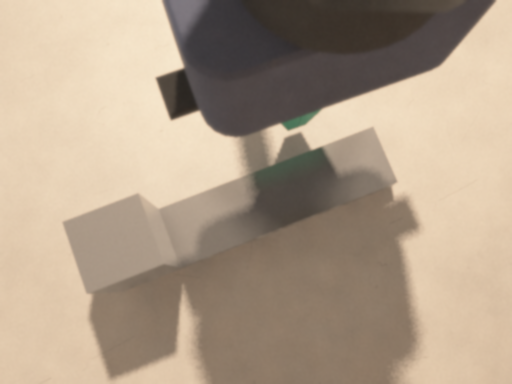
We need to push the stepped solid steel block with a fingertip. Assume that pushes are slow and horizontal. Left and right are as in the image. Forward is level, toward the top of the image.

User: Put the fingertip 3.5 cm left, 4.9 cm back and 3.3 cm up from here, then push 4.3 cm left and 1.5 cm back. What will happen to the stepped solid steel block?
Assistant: It slides along with almost no turn.
